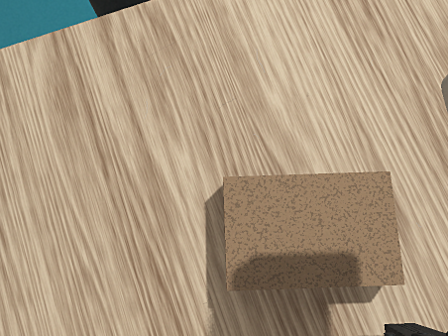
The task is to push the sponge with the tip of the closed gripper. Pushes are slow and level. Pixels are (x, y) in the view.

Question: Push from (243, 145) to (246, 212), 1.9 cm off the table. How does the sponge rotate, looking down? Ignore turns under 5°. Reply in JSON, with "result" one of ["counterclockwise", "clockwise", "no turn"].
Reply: {"result": "counterclockwise"}

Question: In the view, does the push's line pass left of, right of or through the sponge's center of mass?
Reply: Left of it

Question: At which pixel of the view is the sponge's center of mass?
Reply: (306, 230)

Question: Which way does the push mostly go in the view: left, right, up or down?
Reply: down
